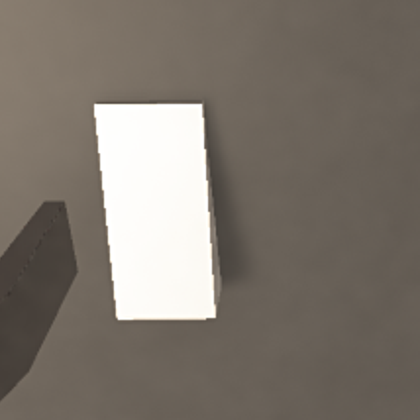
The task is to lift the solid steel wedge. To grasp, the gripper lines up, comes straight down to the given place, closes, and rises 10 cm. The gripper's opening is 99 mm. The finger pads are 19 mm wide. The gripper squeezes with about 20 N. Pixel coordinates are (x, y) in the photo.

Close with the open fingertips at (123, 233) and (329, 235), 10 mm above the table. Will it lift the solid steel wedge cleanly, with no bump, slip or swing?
No.
